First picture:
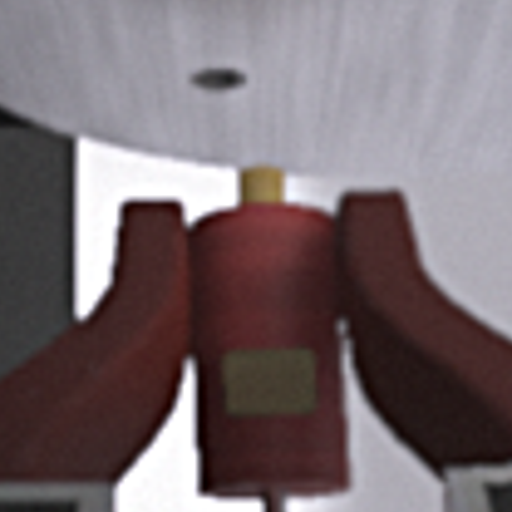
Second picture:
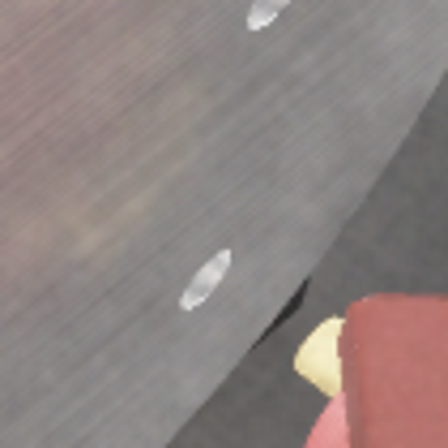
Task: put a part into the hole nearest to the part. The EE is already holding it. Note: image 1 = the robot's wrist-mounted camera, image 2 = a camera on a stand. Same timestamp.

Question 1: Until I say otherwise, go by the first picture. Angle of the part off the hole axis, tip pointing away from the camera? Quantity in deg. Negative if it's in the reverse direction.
0
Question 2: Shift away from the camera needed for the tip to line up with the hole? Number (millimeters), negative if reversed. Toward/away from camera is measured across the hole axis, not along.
0.5
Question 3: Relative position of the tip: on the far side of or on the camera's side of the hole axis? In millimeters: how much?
0.5 mm to the camera's side
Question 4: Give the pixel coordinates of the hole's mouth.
(218, 79)
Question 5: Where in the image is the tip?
(260, 173)
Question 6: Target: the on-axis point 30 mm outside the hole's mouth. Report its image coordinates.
(226, 339)
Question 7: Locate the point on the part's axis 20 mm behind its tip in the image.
(267, 351)
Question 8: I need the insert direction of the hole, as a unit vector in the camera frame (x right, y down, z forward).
[-0.04, -0.90, 0.44]
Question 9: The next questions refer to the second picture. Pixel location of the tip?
(316, 342)
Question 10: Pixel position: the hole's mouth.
(206, 280)
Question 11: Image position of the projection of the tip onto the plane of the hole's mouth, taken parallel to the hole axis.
(209, 255)
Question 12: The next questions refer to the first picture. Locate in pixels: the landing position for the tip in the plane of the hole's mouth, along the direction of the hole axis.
(256, 76)
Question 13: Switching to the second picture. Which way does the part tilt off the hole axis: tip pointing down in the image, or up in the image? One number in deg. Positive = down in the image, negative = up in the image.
0
